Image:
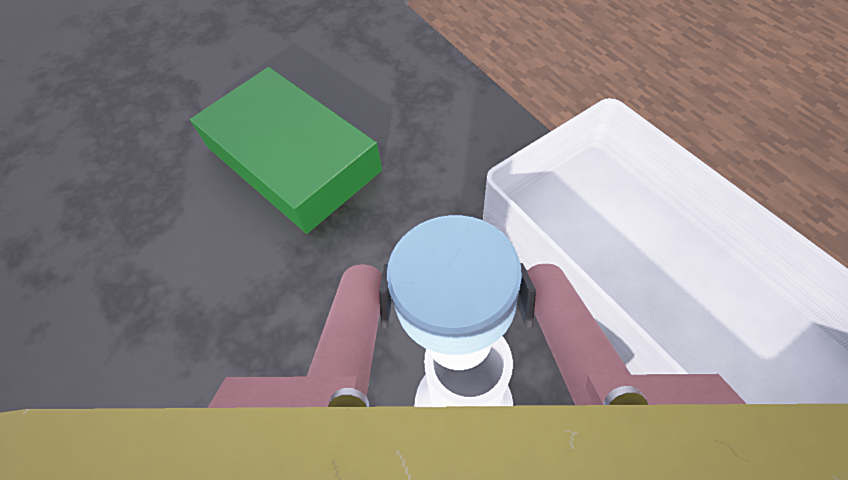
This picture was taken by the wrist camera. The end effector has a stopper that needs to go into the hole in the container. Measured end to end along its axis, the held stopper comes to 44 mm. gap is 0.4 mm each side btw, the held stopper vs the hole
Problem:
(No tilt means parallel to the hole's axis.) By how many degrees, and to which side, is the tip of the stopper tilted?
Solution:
3° to the right

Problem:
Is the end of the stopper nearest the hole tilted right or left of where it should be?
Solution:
right

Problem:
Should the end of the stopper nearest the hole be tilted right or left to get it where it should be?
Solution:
left

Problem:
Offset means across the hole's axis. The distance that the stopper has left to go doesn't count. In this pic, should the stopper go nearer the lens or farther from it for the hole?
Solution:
Nearer

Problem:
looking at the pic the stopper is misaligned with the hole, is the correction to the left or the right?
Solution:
to the right
